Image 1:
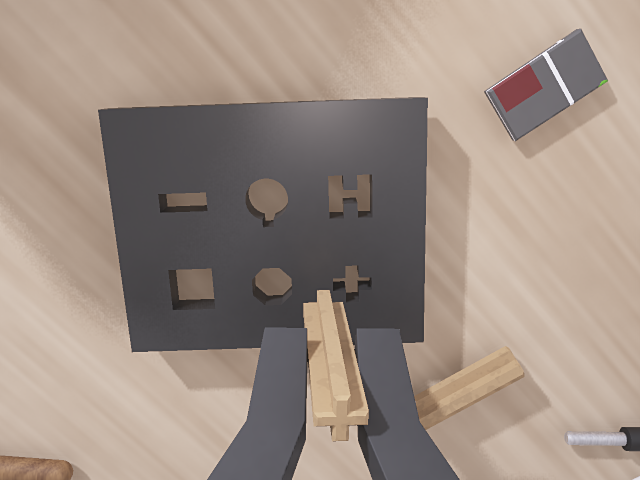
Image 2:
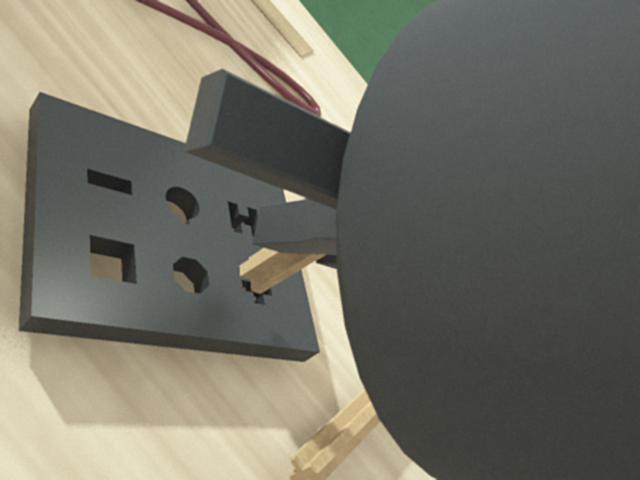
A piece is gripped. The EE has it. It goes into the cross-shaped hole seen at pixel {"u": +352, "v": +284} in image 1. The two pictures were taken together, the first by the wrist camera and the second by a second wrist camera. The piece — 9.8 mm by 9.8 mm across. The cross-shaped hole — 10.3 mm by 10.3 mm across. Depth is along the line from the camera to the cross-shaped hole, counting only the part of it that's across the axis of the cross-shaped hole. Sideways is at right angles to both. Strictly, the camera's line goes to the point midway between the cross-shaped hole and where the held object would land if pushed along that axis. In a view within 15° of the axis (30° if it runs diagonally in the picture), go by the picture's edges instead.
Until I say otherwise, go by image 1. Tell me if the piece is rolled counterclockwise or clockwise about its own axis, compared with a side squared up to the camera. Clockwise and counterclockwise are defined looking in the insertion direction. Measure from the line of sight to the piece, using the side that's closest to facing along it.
Clockwise

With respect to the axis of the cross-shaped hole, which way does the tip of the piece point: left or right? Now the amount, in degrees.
3.3 degrees left

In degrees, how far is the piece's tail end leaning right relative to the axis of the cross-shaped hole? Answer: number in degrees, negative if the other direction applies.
3.3

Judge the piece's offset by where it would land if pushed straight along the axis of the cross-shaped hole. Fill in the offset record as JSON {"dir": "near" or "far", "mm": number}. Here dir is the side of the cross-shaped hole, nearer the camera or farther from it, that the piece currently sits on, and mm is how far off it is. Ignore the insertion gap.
{"dir": "far", "mm": 2.1}

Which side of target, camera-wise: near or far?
Far.

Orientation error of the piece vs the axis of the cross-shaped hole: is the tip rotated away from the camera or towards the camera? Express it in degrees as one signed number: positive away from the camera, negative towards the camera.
-4.8

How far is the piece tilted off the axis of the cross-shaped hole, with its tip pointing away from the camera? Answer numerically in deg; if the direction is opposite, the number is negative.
-4.8

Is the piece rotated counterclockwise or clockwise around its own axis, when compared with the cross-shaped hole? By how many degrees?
2.7 degrees clockwise
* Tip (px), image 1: (322, 306)
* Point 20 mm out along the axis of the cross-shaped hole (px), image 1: (357, 314)
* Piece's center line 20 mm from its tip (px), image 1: (329, 348)
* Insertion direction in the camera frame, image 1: [0.00, -0.27, 0.96]
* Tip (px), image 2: (253, 276)
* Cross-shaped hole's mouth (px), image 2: (257, 287)
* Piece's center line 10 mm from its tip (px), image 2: (278, 260)
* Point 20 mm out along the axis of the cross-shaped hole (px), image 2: (301, 252)
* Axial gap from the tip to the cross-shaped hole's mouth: 8.6 mm
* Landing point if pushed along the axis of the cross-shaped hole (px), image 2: (234, 291)
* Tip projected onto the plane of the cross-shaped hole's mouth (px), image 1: (322, 294)
